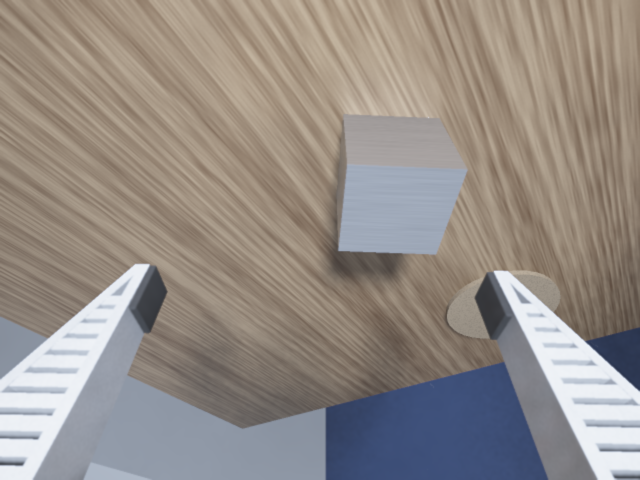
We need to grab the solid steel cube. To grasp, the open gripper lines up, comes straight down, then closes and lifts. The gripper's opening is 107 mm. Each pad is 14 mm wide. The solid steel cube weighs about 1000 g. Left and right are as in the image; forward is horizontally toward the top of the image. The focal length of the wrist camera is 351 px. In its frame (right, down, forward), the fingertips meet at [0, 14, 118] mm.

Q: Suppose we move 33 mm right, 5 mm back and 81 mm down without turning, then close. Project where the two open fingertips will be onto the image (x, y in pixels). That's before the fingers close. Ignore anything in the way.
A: [282, 166] and [490, 170]

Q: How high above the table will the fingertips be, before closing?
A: 23 mm

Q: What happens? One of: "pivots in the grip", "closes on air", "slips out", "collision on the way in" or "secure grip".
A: secure grip

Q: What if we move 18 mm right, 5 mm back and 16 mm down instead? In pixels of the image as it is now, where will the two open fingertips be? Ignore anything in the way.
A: [228, 255] and [509, 260]

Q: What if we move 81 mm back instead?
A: [212, 386] and [429, 390]

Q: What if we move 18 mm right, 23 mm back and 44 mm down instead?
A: [246, 239] and [472, 244]

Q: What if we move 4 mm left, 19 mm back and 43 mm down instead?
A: [197, 236] and [428, 240]

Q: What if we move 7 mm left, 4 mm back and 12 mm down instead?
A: [157, 259] and [446, 264]

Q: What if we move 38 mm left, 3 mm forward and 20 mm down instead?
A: [78, 231] and [363, 236]
